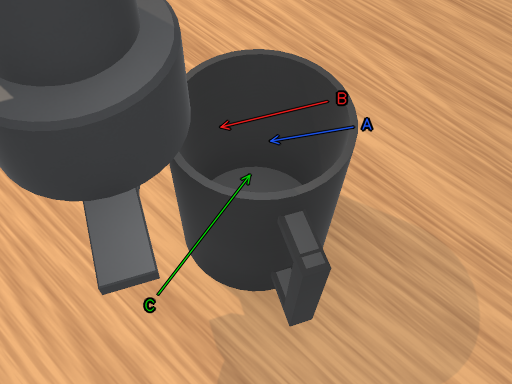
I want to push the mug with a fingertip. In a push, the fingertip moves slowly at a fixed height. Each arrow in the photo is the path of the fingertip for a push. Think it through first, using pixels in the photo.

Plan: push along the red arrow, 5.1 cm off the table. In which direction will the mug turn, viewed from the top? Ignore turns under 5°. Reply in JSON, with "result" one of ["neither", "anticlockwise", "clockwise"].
Center of mass: (260, 195)
Path: (327, 101) to (221, 127)
Looking along the push, its line passes 4.2 cm right of the center of mass.
Pushing on the right turns it counterclockwise.
Answer: {"result": "anticlockwise"}
